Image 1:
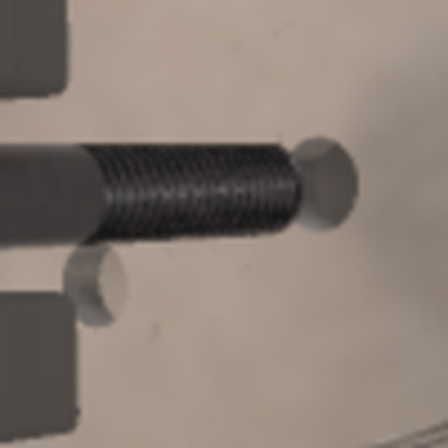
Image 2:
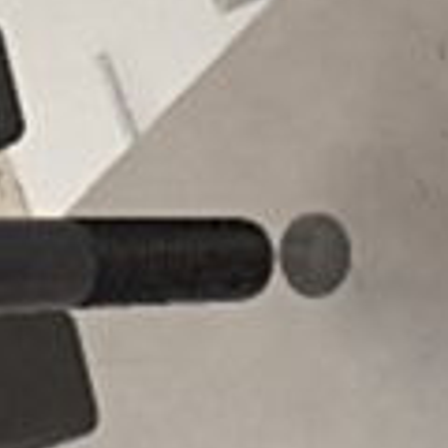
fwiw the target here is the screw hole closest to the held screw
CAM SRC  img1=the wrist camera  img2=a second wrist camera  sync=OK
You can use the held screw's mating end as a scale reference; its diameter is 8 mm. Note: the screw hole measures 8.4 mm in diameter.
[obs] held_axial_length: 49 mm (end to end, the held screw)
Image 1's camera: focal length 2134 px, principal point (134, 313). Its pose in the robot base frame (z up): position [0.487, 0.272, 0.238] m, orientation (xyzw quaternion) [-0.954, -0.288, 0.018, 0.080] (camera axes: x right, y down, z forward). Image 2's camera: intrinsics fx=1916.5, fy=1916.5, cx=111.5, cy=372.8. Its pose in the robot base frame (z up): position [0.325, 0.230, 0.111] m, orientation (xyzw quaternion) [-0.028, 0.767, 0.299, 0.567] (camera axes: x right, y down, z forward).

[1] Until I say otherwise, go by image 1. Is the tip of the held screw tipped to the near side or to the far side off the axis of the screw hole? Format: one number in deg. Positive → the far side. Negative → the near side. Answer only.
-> 0.0
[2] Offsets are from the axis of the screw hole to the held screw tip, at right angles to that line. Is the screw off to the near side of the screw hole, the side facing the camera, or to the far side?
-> near
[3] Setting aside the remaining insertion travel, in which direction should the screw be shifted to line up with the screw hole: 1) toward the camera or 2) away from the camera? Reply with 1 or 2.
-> 2
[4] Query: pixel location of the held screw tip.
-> (269, 189)
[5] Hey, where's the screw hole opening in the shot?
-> (318, 184)
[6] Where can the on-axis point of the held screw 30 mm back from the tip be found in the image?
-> (24, 196)
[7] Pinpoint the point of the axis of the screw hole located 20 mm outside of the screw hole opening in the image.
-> (174, 188)
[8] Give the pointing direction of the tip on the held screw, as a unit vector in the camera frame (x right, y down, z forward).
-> [0.65, -0.06, 0.76]
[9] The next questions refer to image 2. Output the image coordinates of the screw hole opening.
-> (314, 255)
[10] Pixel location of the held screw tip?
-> (242, 259)
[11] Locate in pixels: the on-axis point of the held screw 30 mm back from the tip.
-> (23, 264)
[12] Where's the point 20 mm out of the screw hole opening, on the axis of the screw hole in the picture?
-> (186, 258)
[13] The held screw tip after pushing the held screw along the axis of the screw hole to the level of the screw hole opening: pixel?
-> (300, 257)
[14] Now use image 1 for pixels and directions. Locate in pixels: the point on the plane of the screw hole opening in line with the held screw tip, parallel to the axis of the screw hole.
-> (333, 187)
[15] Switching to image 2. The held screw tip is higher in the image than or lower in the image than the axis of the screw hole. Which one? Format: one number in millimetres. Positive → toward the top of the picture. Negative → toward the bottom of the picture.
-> -0.2
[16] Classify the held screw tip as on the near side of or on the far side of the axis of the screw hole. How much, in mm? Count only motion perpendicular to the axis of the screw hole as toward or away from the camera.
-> Far side, 1.6 mm
